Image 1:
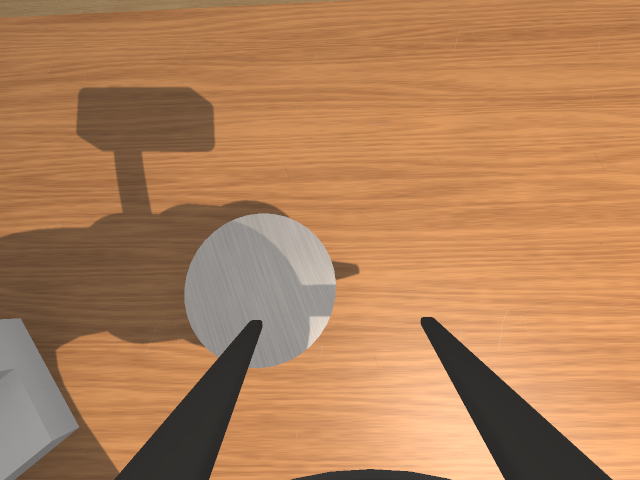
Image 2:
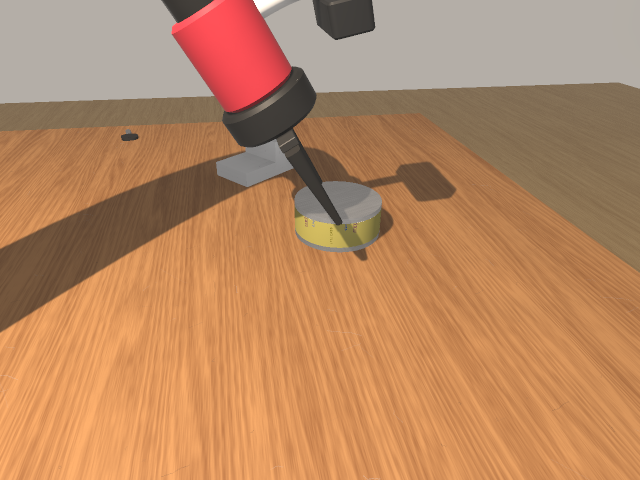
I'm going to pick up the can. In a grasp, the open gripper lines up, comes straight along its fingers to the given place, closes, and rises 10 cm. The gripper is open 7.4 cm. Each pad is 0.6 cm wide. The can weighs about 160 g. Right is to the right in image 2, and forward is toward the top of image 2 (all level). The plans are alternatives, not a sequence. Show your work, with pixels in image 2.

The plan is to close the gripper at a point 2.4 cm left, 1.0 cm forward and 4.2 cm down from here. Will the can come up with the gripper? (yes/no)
Open fingertips: (295, 219) and (308, 259)
Their height above the table: 1.2 cm
Way in: a finger hits the can at (295, 214).
Answer: no

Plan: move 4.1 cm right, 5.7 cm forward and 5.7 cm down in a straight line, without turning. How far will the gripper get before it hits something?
Path of the gripper's tip: (329, 201) to (366, 228)
Height above the table: 5.4 cm to -0.3 cm
After 3.0 cm, a finger hits the can at (331, 194).
Answer: About 3.0 cm
